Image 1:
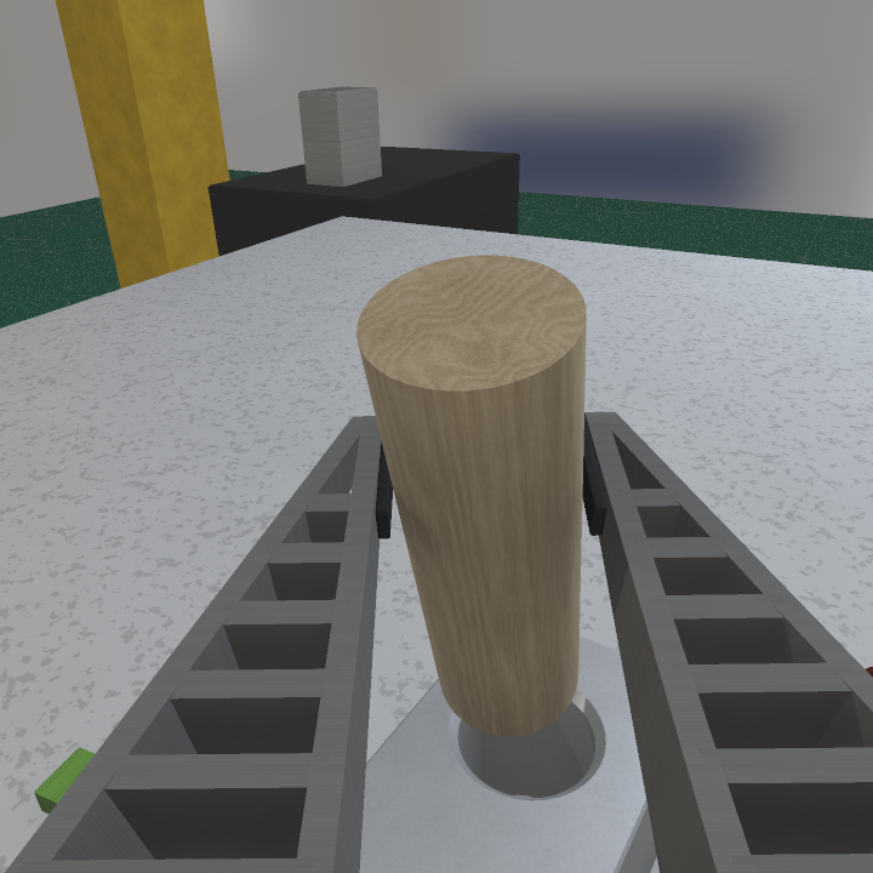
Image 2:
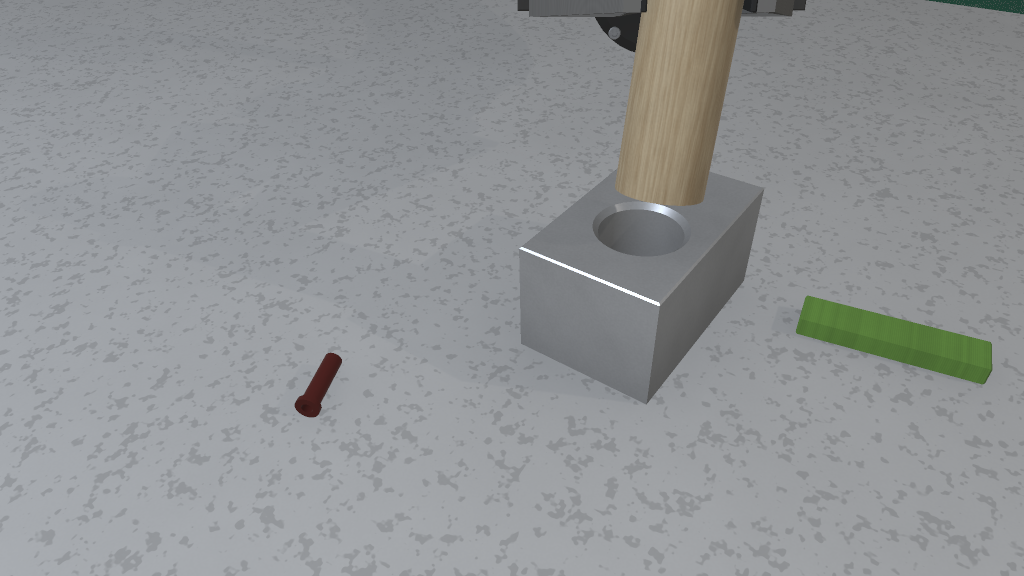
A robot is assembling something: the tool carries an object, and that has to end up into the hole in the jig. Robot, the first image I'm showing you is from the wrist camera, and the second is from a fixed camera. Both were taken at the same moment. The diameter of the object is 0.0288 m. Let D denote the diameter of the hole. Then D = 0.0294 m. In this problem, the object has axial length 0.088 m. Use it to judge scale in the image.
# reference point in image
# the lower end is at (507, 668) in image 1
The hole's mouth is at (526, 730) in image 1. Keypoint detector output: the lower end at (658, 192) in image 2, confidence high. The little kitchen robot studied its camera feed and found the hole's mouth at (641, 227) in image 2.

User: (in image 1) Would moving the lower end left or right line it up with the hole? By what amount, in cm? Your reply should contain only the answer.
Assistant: Right, 0.44 cm

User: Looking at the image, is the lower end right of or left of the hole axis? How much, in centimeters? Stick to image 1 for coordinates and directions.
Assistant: Left, 0.44 cm

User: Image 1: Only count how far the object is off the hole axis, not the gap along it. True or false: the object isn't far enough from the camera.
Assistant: False

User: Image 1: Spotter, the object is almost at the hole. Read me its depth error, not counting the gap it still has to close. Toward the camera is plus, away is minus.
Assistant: -2.0 mm

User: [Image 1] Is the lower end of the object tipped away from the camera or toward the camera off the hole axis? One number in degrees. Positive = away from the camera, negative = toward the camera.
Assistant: 16

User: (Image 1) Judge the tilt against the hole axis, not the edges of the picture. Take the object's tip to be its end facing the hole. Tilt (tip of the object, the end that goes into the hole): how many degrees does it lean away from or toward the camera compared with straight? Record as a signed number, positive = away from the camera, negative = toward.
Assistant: 16°

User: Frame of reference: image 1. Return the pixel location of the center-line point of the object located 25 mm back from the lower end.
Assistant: (500, 600)

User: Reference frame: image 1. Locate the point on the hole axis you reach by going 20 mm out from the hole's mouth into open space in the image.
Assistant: (529, 661)

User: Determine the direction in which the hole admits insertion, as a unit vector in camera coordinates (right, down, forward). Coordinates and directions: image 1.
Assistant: [0.02, 0.88, 0.47]

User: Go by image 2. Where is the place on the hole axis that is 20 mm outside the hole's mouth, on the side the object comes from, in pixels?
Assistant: (646, 176)

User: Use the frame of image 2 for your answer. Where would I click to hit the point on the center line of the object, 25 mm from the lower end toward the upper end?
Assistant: (672, 115)

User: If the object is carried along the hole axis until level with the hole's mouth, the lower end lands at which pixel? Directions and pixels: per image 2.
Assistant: (654, 231)

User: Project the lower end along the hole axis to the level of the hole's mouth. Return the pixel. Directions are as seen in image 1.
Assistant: (506, 721)
